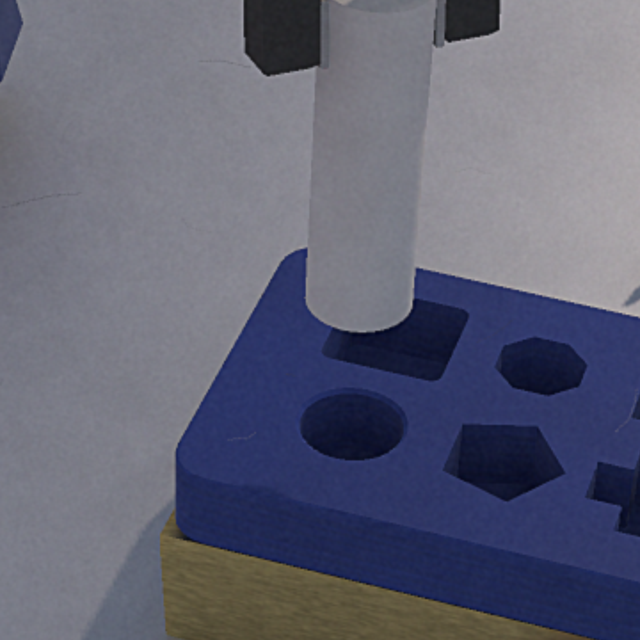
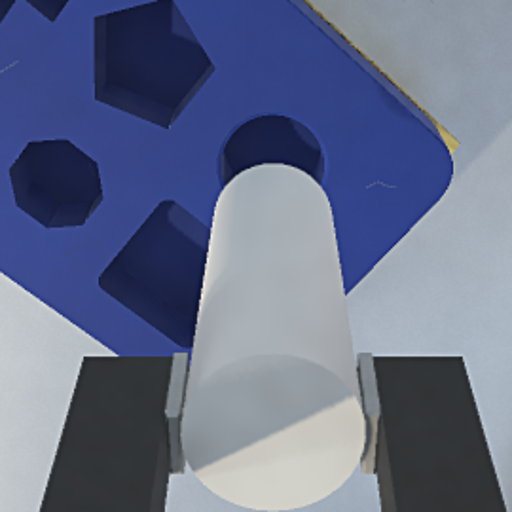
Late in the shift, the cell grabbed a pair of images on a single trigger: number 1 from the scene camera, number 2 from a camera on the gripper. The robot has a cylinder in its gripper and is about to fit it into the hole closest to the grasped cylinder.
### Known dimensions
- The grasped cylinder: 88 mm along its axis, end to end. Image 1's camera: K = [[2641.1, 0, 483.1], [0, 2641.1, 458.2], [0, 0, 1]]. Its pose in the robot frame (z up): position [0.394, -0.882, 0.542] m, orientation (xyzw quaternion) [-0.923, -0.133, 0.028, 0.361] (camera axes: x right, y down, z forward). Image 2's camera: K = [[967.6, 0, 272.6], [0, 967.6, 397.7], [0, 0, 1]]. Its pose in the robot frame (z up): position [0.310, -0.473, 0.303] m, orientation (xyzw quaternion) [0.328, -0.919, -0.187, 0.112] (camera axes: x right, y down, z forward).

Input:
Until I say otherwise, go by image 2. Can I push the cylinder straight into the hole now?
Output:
Yes. It's lined up and straight, so push it straight in.
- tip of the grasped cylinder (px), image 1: (359, 298)
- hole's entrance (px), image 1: (351, 423)
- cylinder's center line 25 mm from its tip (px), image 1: (364, 214)
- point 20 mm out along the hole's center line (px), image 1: (355, 361)
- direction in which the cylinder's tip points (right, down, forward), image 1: [-0.08, 0.75, 0.65]
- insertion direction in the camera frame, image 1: [-0.08, 0.76, 0.65]
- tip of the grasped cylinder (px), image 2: (273, 222)
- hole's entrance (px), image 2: (272, 168)
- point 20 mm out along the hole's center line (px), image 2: (272, 193)
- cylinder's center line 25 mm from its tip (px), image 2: (273, 265)
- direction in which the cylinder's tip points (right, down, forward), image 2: [0.00, -0.50, 0.87]
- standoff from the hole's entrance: 0.0394 m
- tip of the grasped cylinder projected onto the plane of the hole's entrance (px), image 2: (273, 168)
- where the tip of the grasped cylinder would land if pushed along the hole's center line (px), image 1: (351, 423)
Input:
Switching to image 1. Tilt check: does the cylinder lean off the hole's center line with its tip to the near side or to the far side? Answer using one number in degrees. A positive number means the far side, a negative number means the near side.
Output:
+0.3
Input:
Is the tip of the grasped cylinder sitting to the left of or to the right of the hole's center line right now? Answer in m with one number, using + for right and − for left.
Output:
-0.0001
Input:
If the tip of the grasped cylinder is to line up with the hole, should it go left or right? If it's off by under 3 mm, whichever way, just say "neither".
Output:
neither
